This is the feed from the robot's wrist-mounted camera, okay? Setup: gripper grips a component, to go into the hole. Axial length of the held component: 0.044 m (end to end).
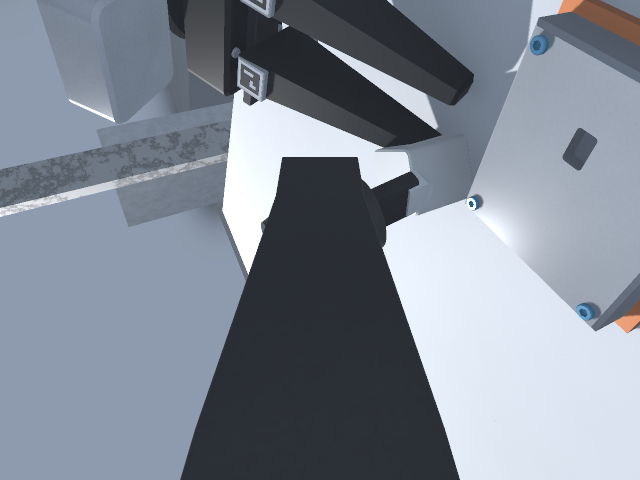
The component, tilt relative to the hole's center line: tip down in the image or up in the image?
Up
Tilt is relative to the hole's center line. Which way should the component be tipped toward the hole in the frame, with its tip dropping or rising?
dropping
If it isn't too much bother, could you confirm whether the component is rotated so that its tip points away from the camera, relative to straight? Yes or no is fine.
No
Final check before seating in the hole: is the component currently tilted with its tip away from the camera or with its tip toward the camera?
It is tilted with its tip 8° toward the camera.
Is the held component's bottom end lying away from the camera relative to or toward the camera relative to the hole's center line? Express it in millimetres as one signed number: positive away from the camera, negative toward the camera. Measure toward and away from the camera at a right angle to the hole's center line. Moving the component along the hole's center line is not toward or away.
+2.9
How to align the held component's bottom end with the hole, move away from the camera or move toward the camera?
Toward
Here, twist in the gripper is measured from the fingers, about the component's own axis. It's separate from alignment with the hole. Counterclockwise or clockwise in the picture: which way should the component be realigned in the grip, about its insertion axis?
counterclockwise
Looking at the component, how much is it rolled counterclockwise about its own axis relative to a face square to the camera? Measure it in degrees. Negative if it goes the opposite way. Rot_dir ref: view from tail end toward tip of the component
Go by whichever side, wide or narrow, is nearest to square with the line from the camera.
+35
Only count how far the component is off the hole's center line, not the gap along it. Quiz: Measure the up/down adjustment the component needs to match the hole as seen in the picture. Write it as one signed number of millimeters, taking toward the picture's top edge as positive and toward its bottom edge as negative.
-3.5 mm
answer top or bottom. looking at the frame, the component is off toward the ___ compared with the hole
top
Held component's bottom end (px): [429, 184]
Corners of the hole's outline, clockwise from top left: [578, 126], [598, 139], [579, 172], [561, 158]
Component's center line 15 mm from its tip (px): [379, 208]
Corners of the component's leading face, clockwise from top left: [427, 174], [433, 181], [431, 195], [424, 188]
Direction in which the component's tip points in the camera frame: [0.88, -0.41, 0.22]
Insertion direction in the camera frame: [0.89, -0.30, 0.36]
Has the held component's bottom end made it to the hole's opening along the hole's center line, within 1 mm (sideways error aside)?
No
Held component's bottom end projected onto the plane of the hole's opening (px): [567, 141]
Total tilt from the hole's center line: 10°
